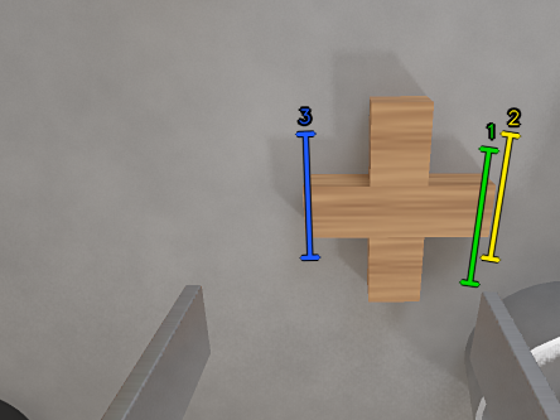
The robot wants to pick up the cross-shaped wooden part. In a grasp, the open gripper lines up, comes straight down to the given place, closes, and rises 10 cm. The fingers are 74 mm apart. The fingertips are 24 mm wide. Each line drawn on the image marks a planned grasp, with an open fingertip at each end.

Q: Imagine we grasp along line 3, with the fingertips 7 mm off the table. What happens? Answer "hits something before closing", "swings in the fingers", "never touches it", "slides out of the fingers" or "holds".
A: holds
